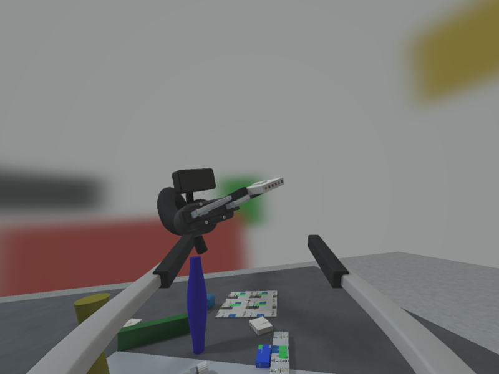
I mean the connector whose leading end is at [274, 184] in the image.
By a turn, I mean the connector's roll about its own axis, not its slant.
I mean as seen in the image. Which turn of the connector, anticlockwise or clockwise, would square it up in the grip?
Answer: clockwise
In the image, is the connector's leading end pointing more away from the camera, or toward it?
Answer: toward
